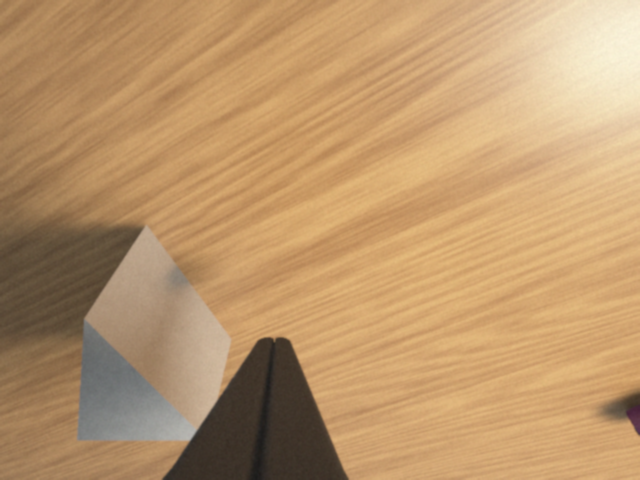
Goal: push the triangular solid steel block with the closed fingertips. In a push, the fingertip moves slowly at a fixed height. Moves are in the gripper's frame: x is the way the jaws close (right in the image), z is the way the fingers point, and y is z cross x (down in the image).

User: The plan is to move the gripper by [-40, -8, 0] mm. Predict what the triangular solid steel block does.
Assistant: It slides, and turns counterclockwise by about 25° (seen from above).

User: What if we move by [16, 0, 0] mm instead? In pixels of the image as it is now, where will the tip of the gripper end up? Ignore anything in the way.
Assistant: [335, 342]
